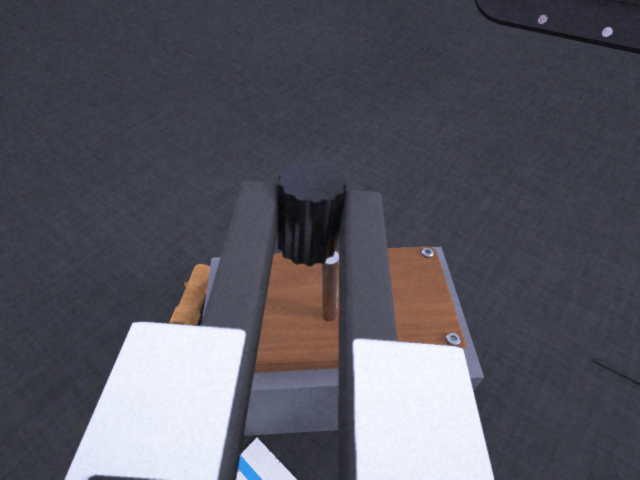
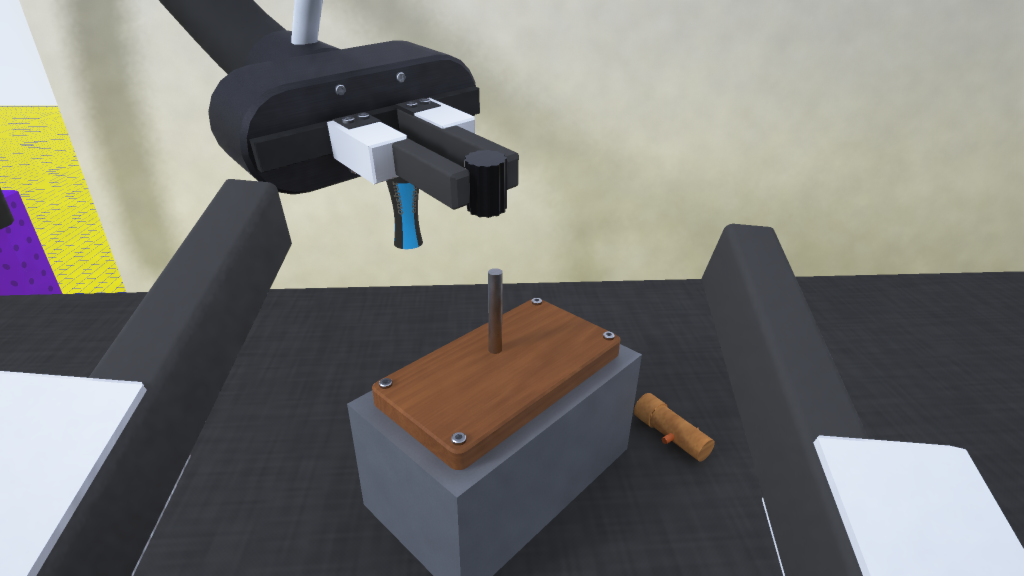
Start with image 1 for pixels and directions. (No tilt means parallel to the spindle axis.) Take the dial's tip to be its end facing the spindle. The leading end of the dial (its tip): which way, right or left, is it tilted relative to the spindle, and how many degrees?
Left, 5°
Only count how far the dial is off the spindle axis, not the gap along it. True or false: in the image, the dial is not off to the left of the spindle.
False
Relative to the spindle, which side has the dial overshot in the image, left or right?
Left
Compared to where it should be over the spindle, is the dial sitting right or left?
left
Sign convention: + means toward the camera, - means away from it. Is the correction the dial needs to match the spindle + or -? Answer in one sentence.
The correction is -.
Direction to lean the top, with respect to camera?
Toward the camera.
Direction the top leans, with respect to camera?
Away from the camera.
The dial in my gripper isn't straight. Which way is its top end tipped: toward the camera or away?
Away from the camera.
